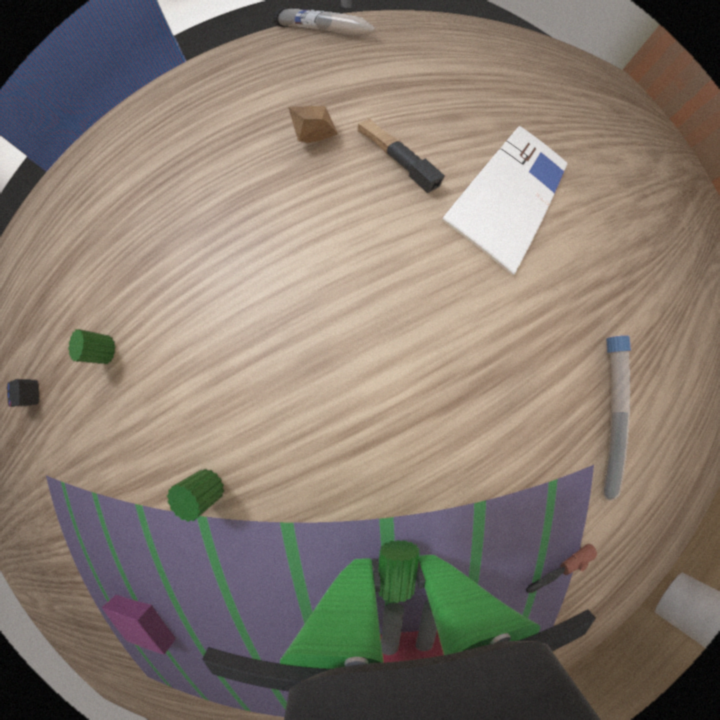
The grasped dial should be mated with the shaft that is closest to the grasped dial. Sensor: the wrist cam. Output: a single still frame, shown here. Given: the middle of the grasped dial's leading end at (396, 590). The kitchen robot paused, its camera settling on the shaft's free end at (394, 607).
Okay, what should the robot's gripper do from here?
It's lined up and straight, so guide it straight on.
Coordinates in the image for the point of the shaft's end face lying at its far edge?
(394, 602)
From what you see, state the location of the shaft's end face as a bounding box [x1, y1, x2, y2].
[387, 602, 401, 611]
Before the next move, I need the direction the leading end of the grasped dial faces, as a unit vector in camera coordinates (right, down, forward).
[-0.01, 1.00, -0.07]
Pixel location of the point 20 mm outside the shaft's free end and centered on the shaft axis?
(397, 575)
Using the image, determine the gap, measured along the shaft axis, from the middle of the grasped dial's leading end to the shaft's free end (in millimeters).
11
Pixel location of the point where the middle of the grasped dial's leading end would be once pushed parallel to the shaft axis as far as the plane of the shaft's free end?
(394, 607)
